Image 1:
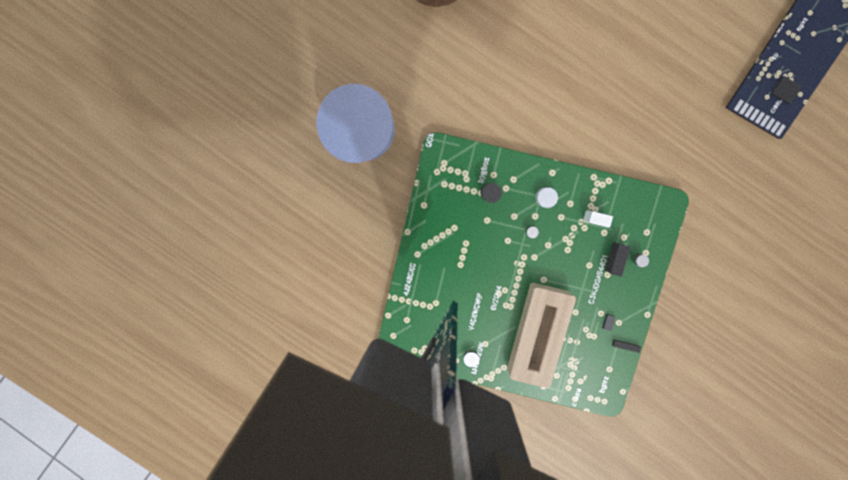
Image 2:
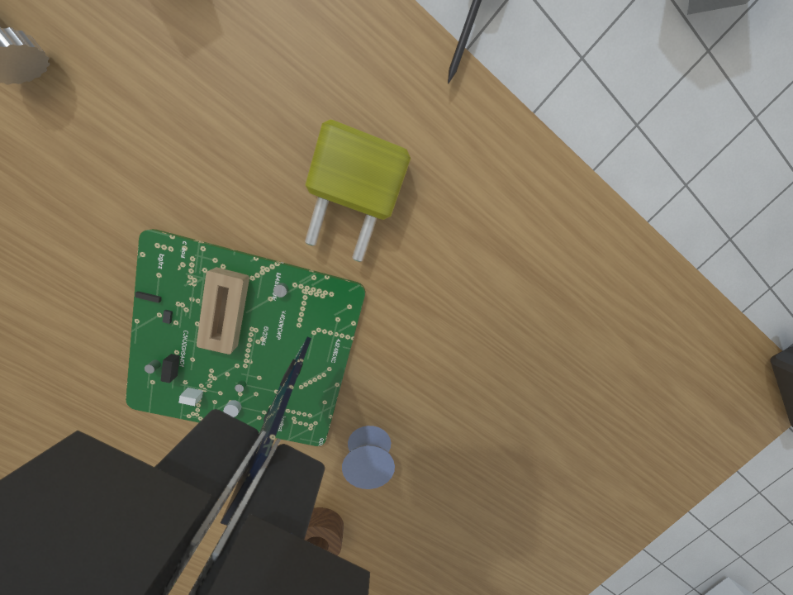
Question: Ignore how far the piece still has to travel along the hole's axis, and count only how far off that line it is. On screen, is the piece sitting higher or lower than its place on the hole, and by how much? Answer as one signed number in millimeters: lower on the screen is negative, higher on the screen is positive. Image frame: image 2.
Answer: -10.7 mm
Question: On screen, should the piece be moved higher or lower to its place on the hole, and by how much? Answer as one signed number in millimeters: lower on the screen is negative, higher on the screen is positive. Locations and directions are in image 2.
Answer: +10.7 mm
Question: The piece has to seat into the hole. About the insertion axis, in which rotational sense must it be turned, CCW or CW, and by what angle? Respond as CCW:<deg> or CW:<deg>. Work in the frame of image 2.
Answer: CCW:15
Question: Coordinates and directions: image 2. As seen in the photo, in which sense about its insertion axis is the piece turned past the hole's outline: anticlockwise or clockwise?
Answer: clockwise
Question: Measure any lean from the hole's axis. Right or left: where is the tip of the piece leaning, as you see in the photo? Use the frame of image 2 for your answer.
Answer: left
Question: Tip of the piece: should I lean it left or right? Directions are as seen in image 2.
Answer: Right.
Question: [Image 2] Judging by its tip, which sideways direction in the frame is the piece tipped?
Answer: Left
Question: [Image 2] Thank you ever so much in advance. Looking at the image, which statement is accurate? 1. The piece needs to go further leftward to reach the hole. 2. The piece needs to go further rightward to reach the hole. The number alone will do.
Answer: 1
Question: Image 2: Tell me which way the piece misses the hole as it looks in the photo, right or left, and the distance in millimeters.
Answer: Right, 34.3 millimeters
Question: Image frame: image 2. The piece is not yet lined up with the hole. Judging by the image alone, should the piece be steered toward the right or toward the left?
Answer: Toward the left
